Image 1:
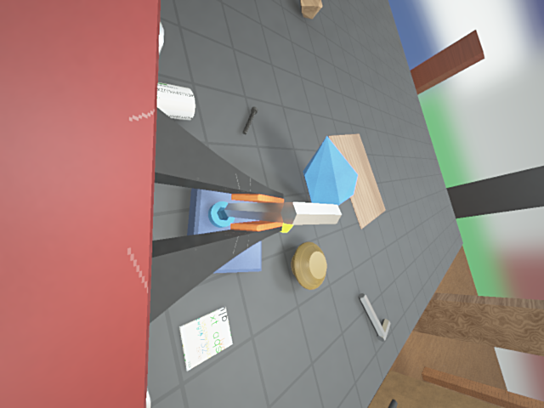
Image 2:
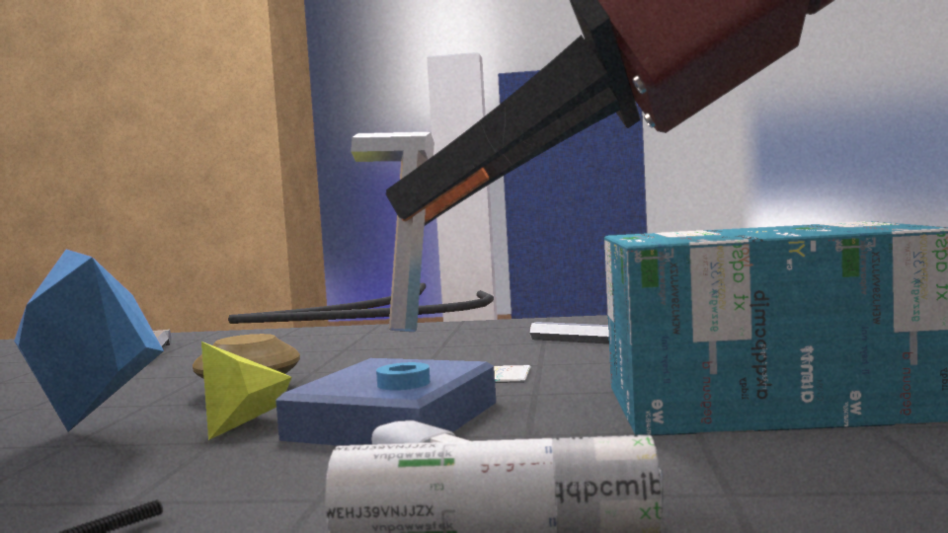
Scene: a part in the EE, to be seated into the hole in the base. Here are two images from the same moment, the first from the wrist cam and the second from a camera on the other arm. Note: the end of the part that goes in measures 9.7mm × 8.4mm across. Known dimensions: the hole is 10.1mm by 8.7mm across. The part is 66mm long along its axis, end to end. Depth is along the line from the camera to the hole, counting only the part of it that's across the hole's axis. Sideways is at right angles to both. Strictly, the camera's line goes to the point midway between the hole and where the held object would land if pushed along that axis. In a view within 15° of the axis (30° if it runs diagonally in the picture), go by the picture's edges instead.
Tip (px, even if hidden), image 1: (231, 209)
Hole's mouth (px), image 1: (223, 213)
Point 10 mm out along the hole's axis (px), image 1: (230, 210)
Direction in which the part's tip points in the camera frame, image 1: [-0.60, -0.02, 0.80]
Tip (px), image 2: (402, 331)
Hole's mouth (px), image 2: (402, 368)
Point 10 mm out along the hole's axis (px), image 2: (400, 337)
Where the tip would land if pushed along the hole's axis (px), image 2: (405, 368)
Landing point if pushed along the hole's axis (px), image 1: (222, 213)
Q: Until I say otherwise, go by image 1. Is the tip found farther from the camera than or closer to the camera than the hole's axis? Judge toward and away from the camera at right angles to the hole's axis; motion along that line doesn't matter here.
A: Closer
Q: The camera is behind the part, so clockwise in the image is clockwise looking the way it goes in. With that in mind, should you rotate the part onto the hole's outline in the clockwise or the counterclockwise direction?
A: Rotate it in the clockwise direction.
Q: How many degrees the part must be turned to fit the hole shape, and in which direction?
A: 7.0° clockwise
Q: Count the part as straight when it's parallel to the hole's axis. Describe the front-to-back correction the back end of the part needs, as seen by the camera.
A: Leaning away from the camera
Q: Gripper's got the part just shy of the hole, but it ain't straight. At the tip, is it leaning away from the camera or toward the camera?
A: Away
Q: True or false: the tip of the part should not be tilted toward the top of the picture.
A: True
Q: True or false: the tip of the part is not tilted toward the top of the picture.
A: False
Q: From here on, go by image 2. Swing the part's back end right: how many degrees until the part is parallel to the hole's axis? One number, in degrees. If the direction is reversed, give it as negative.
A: -8.0
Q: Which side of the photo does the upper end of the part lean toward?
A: The right.
